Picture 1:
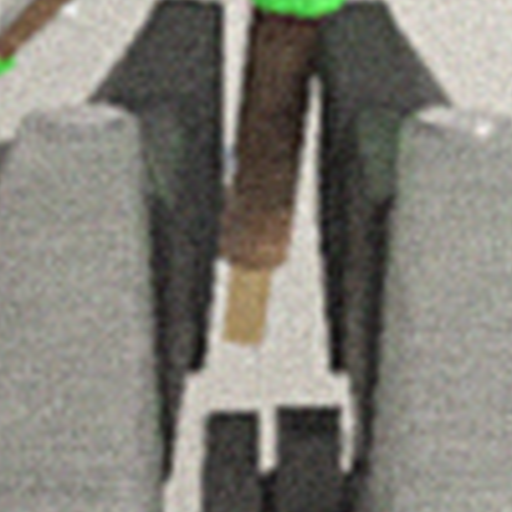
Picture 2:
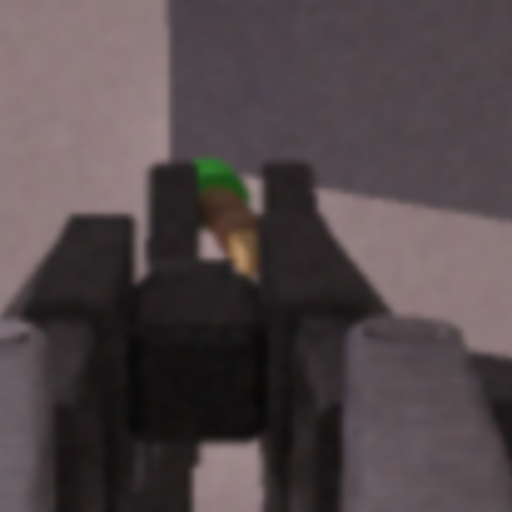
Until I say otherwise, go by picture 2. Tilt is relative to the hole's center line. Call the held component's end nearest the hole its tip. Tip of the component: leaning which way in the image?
Right

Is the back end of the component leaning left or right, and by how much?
Left, 5°

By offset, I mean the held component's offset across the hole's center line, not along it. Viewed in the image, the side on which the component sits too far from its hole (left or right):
Right
